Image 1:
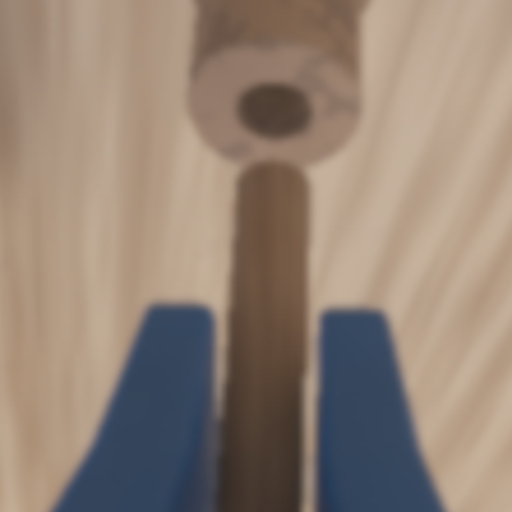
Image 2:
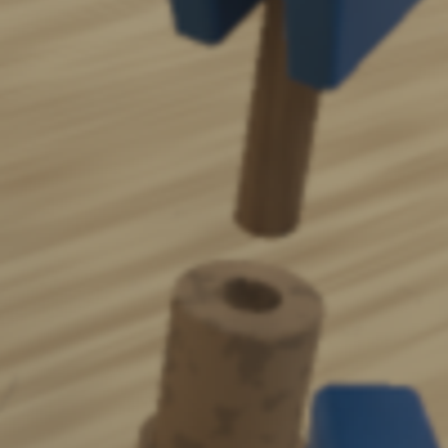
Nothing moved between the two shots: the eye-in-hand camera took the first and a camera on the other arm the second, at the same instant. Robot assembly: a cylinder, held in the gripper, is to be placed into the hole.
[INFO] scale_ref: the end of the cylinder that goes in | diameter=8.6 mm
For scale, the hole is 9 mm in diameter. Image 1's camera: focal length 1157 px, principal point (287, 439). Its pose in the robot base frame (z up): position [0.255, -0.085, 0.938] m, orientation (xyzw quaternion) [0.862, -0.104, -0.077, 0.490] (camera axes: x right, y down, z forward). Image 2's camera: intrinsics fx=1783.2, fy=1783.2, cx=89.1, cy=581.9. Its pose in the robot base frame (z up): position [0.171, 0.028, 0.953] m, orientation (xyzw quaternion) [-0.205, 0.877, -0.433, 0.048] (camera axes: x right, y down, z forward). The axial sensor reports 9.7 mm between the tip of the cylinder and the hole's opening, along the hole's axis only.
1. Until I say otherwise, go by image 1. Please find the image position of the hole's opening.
(274, 112)
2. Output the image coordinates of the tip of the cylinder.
(273, 183)
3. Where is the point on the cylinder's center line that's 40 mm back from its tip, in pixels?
(260, 494)
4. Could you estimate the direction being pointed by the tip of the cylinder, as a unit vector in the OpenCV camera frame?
[0.02, -0.86, 0.52]
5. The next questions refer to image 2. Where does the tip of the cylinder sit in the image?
(265, 225)
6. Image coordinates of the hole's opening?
(249, 295)
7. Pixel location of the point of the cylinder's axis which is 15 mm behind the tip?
(282, 117)
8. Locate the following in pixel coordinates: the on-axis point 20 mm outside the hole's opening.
(272, 156)
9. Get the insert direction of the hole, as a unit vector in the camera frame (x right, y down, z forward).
[-0.09, 0.78, 0.62]
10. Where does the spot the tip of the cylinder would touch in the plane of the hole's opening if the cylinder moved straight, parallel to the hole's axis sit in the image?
(254, 290)
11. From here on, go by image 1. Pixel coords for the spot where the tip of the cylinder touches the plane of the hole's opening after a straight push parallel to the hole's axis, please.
(276, 121)
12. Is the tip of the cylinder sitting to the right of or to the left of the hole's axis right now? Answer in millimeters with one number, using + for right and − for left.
0.3
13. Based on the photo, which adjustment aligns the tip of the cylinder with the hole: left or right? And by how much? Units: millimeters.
Left, 0.3 mm
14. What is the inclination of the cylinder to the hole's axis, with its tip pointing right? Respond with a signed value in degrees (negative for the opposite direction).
0
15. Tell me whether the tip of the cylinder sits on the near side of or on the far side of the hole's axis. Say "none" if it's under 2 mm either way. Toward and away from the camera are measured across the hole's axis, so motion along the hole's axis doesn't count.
none
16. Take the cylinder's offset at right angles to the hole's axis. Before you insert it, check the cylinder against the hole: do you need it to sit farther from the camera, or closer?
Closer
